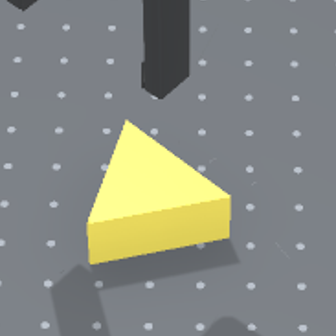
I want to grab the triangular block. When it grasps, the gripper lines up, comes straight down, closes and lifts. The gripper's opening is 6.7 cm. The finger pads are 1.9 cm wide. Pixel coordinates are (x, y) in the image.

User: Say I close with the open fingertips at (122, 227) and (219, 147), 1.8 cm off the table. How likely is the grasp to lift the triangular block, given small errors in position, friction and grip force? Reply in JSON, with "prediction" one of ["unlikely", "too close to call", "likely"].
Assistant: {"prediction": "unlikely"}
